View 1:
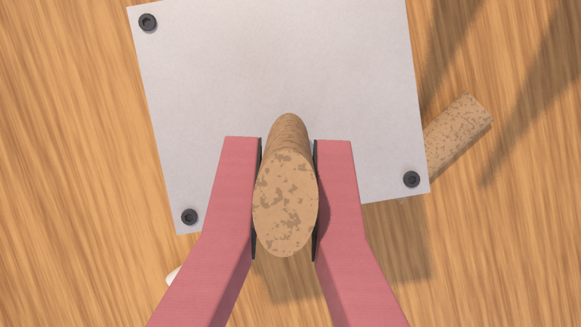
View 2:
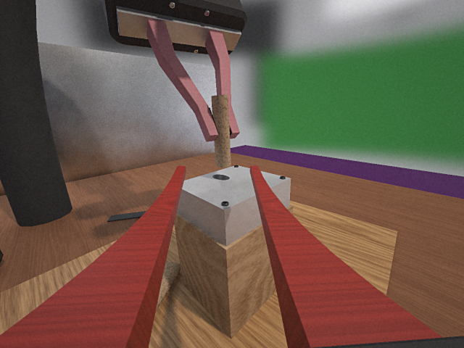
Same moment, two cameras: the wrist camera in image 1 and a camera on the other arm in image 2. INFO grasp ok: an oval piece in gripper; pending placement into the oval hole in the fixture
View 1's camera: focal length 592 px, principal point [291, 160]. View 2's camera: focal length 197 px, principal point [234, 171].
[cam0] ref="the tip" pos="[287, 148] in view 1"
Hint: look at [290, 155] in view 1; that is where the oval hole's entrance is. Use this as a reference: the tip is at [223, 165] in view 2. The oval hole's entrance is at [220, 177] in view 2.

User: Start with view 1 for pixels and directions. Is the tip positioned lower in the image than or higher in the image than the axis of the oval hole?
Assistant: Higher
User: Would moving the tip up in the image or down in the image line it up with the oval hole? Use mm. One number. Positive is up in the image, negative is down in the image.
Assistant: -4.6
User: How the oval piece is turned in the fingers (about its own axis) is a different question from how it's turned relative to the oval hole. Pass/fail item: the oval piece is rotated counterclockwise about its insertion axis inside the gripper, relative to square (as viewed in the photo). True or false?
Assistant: False
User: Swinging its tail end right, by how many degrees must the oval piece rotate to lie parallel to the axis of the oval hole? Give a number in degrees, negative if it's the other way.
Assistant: 0
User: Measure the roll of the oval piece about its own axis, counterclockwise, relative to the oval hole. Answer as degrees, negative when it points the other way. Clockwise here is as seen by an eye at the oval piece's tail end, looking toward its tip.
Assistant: -14
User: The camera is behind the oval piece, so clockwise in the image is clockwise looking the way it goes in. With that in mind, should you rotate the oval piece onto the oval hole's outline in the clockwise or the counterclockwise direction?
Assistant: Rotate it in the counterclockwise direction.
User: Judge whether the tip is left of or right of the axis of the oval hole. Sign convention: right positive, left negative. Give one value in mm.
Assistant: -0.8
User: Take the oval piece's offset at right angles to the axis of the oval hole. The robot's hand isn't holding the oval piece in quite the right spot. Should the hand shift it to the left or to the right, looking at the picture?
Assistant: It should shift it to the right.
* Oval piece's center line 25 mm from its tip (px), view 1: [286, 165]
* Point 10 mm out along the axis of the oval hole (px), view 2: [220, 167]
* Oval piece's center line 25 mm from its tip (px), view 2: [221, 138]
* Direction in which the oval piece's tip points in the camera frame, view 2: [0.04, 0.95, 0.30]
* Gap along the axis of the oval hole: 13.1 mm
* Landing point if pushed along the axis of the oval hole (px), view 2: [223, 178]
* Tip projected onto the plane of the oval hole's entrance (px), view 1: [287, 141]
